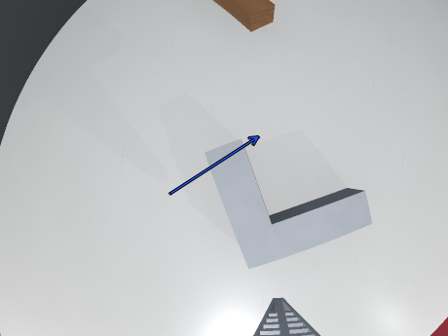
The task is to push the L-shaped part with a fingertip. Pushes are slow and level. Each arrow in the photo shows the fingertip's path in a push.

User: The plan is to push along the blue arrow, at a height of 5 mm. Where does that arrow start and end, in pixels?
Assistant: From (170, 193) to (257, 137)

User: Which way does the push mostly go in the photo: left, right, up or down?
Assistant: right

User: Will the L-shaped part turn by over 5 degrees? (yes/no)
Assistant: yes
